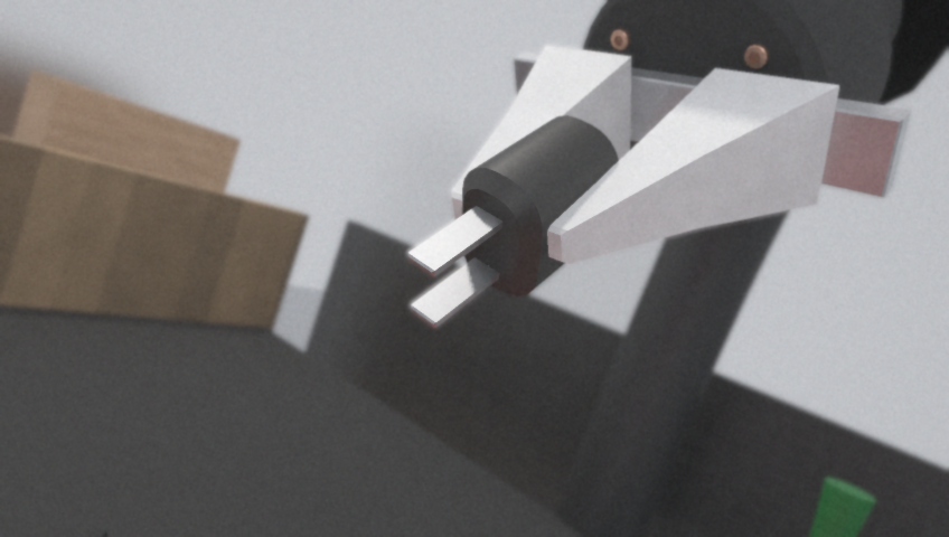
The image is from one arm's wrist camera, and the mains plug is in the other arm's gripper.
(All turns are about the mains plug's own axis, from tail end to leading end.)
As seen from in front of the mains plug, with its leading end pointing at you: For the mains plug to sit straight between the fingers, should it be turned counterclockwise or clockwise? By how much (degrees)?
counterclockwise, 13°
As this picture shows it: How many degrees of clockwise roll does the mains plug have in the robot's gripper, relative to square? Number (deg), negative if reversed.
13
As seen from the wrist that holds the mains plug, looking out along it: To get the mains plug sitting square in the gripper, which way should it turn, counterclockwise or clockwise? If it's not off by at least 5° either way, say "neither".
clockwise
